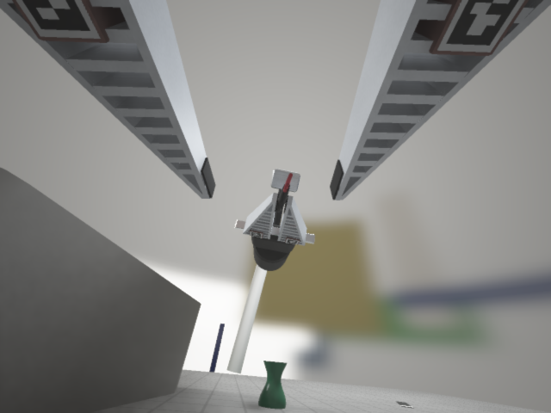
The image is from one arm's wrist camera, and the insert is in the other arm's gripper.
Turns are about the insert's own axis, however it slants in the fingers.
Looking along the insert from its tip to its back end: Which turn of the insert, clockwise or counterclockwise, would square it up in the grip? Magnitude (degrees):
Counterclockwise, 10°
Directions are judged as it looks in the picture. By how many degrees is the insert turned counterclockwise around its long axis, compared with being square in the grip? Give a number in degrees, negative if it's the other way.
-10
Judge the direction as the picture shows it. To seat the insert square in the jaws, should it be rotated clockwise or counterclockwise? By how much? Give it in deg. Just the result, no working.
Counterclockwise, 10°
